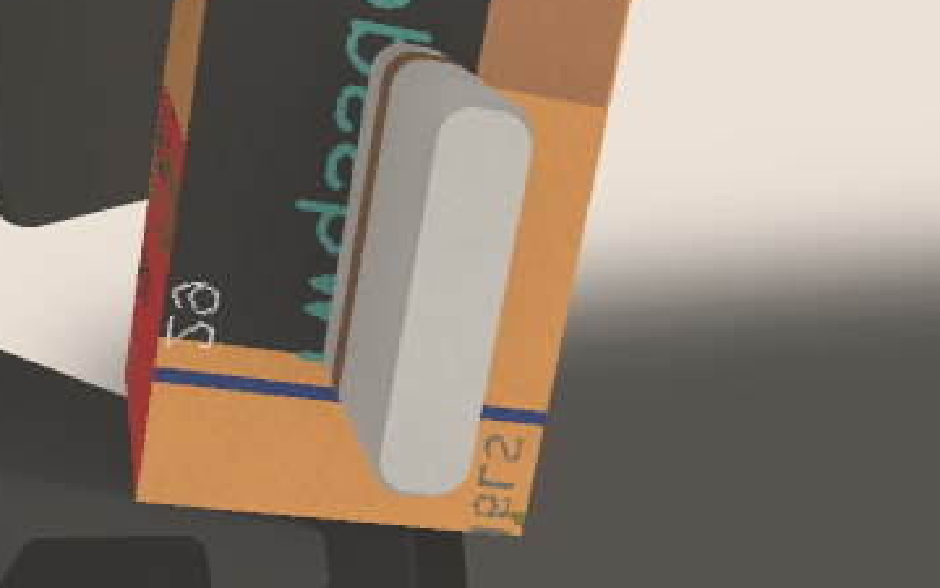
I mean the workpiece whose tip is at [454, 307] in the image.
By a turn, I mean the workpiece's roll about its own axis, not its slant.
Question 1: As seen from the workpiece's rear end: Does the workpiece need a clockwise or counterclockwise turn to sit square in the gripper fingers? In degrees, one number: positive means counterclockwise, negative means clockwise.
-17
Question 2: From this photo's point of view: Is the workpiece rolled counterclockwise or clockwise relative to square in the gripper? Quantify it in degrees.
clockwise, 17°
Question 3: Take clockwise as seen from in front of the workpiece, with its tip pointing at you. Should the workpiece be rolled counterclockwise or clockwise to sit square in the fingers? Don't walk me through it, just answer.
counterclockwise
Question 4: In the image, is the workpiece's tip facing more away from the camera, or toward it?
toward
